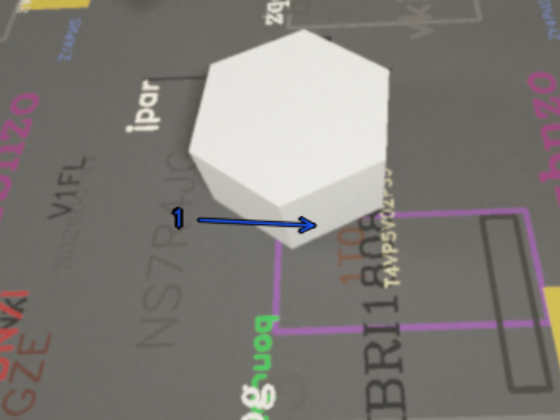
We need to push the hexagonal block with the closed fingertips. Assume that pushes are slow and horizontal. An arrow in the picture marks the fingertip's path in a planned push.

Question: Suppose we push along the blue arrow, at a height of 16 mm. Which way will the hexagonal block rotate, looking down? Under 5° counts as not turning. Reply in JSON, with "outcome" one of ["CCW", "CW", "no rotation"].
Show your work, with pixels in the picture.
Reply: The push goes from (199, 220) to (313, 225).
In the picture, it goes mostly right.
The center of mass is at (298, 137).
The push's line passes below the center of mass.
Pushing right, below the center of mass, turns it counterclockwise.
Answer: {"outcome": "CCW"}
